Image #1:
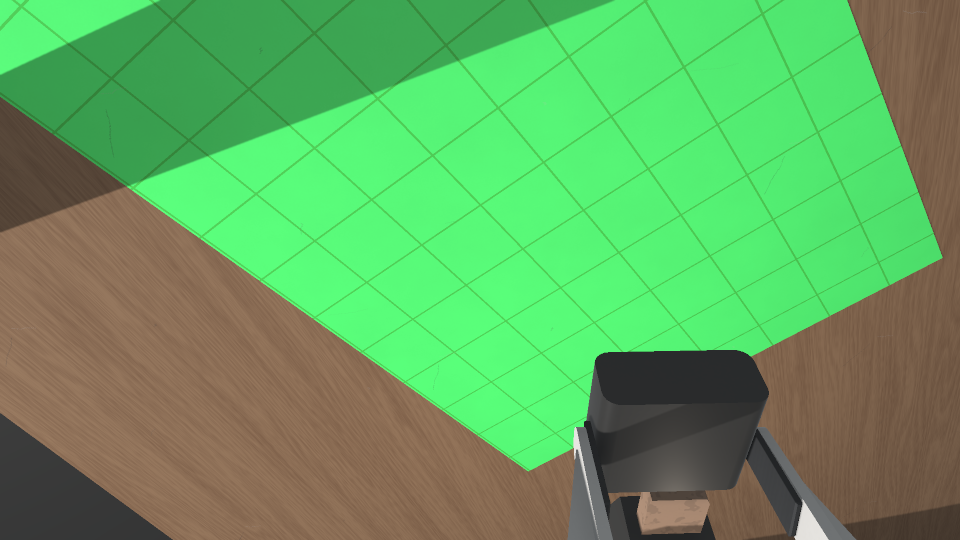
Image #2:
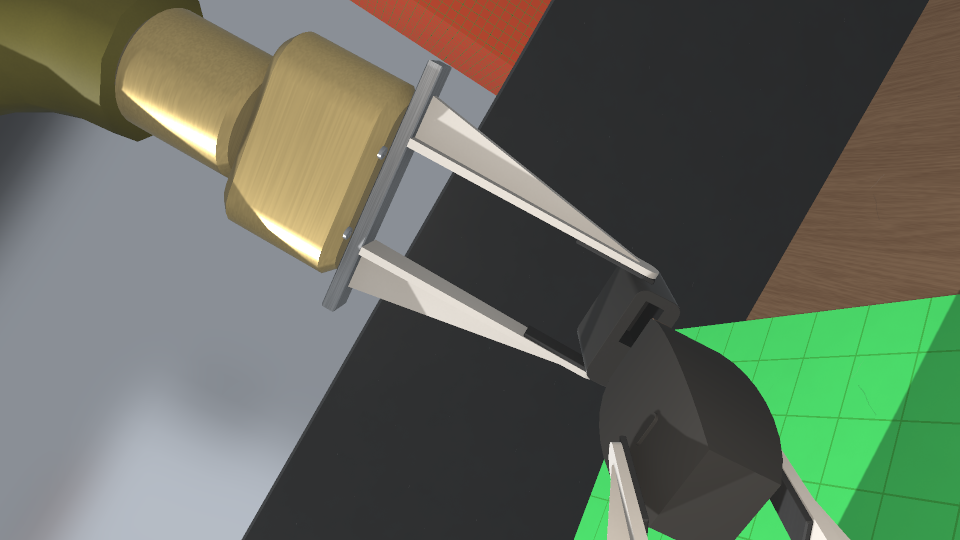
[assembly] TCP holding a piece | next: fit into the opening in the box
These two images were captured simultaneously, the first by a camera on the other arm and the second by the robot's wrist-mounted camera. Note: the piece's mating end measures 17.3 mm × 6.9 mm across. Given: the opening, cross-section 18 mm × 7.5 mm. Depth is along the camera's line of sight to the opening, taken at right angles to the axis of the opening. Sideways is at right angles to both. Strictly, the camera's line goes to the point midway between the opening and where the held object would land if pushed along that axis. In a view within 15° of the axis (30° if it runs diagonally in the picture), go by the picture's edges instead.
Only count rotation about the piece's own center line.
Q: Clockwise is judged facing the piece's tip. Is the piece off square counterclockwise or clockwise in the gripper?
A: Counterclockwise
